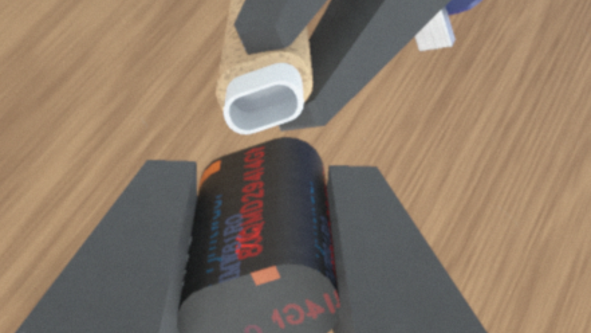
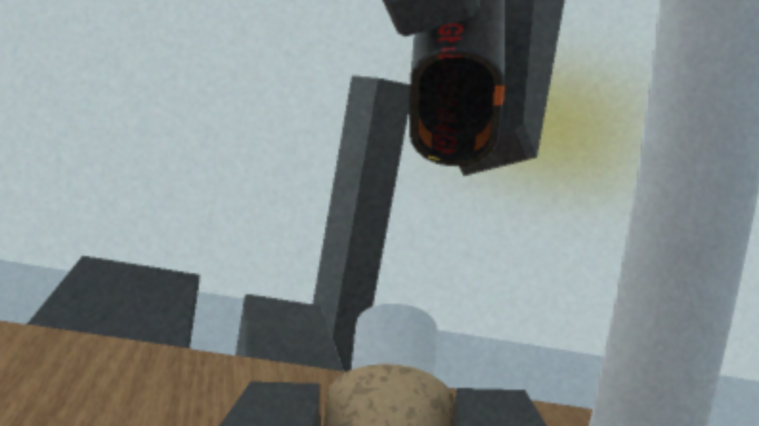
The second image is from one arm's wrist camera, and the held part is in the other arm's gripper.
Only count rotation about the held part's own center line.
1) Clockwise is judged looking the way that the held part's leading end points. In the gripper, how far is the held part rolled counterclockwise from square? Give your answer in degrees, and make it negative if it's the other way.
22
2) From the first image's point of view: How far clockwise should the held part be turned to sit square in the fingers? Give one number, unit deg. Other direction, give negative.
22
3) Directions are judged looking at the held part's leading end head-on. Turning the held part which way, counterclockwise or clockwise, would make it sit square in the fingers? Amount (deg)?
22 degrees counterclockwise
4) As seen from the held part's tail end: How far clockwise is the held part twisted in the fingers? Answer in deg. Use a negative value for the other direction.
-22
